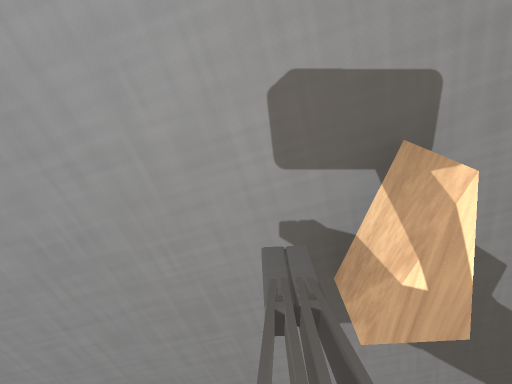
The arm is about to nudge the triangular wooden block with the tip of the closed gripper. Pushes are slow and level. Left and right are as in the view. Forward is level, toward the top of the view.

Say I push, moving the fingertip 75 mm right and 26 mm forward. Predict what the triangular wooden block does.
It slides, and turns clockwise by about 35° (seen from above).

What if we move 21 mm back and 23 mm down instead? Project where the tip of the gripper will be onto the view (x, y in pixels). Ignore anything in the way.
[277, 257]

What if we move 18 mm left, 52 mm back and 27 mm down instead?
[243, 293]

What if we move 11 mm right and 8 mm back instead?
[309, 269]

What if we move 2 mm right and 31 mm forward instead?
[296, 186]
